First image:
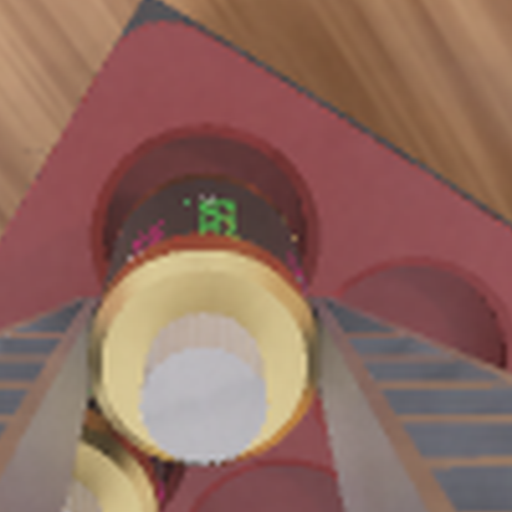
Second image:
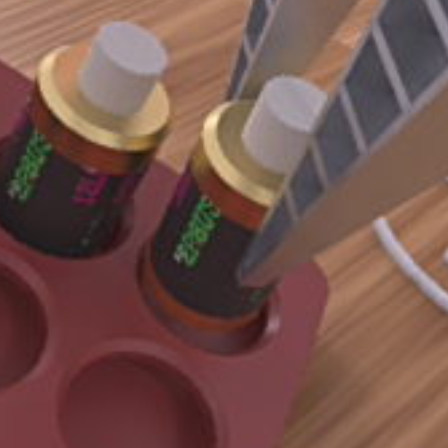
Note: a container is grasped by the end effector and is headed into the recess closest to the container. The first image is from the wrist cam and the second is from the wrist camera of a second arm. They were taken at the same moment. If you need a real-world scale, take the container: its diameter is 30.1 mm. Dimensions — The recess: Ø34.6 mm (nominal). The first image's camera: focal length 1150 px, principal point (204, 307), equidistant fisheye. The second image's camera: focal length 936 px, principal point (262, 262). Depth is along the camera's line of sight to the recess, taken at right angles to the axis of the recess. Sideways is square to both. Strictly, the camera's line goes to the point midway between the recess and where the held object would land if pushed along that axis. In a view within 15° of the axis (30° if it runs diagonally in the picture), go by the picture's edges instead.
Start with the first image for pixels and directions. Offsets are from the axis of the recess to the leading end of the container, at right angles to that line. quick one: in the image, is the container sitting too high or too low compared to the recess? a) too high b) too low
b
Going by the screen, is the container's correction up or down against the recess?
The correction is up on the screen.
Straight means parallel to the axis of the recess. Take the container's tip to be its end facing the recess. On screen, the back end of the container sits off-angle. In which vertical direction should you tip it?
Up
